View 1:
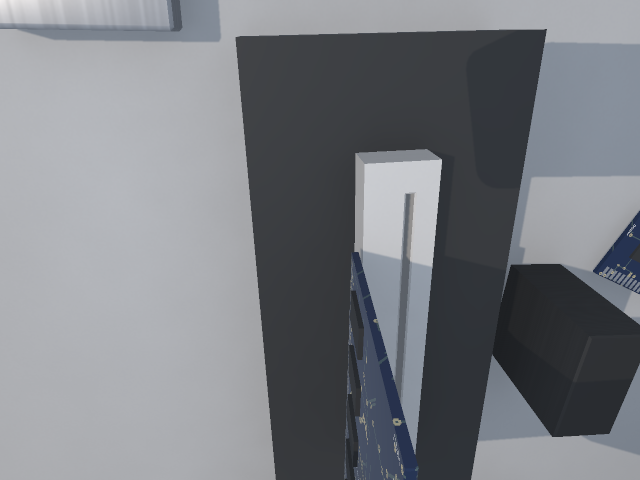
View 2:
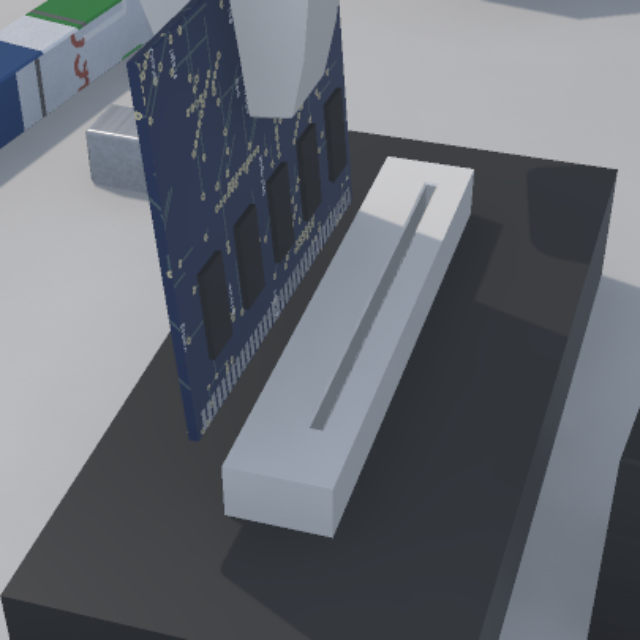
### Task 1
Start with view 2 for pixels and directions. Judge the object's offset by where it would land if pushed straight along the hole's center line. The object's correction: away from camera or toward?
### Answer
Away from the camera.
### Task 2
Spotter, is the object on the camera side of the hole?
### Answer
Yes
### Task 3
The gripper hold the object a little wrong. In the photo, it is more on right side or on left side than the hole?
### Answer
Left side
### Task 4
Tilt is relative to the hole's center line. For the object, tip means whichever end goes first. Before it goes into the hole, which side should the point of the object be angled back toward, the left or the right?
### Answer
It should be angled back toward the left.
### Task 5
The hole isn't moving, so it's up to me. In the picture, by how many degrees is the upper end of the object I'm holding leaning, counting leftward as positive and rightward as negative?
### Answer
4°
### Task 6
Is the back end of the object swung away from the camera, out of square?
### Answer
Yes
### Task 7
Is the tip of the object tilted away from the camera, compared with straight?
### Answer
No
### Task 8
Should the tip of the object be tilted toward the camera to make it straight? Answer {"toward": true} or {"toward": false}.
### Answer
{"toward": false}
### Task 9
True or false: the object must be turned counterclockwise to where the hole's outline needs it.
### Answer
True
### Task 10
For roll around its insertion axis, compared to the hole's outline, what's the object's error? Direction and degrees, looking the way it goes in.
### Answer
Clockwise 2°
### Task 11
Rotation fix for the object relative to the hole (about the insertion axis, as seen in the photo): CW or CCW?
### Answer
CCW
